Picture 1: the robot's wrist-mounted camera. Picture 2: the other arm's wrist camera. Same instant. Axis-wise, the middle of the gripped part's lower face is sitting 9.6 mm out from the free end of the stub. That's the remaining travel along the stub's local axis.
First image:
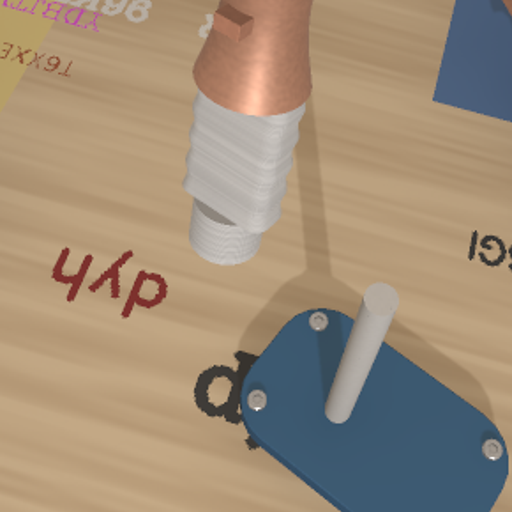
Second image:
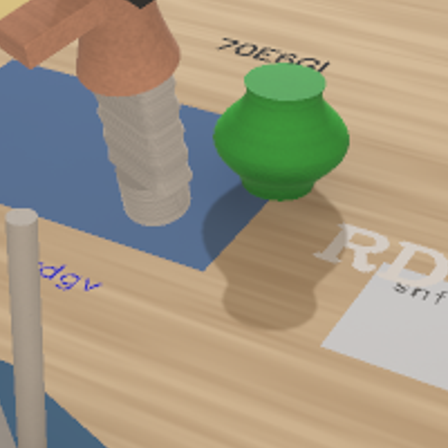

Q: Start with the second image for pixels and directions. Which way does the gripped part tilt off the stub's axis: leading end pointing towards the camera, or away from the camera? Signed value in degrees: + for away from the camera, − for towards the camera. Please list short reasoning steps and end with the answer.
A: If it were straight, the gripped part would be seen about 57° from end-on
It's seen about 44° from end-on
Its upper end leans 57 - 44 = 13° towards the camera, so its leading end points away from the camera
=> 13
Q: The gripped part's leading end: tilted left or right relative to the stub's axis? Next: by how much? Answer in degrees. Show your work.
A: Leading end at (157, 202)
30 mm back along its center line: (127, 58)
If it were straight, that would be at (160, 27)
The difference has a component of 35.5 px left
At about 7.08 px/mm, that's 35.5 / 7.08 = 5.0 mm
Its upper end leans asin(5.0 / 30) = 10° that way, so its leading end points right
=> 10° right
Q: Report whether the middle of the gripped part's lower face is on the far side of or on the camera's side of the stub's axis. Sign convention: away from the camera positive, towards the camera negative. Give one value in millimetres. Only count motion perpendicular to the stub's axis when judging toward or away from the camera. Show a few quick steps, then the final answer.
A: The second image: leading end at (157, 202), stub at (21, 216)
The first image: leading end at (224, 238), stub at (381, 299)
Let g be the gap along the axis, d the offset away from the second image's camera, and s the offset to the right in the second image
s ≈ 22.0 mm
In the second image it looks 1.2 mm out along the axis: 0.83 g + 0.55 d - 0.03 s = 1.2
In the first image it looks -0.8 mm out along the axis: 0.43 g - 0.7 d - 0.58 s = -0.8
Solving: g = 9.6 mm, d = -11.2 mm
=> -11.2
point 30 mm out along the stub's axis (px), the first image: (419, 202)
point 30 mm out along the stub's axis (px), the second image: (13, 56)
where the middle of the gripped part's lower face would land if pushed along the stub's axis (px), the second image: (156, 253)
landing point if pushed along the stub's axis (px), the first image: (223, 267)
